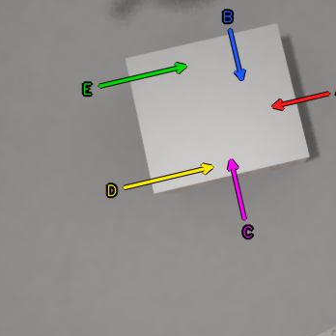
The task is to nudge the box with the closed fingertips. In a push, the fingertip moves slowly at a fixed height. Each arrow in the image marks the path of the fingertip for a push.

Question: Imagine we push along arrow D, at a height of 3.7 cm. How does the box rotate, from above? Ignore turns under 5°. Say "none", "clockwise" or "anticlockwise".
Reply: anticlockwise

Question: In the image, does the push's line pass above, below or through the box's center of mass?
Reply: Below it

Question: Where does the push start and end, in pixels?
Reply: From (124, 187) to (211, 167)
